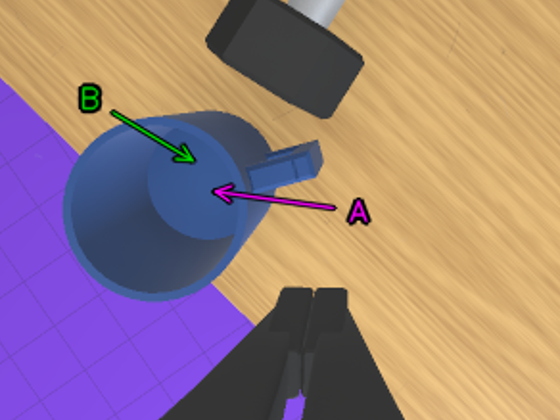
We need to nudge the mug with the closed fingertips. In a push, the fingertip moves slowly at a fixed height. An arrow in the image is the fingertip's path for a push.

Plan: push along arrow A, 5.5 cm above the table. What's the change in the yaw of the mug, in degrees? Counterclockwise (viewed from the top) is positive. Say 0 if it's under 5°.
0
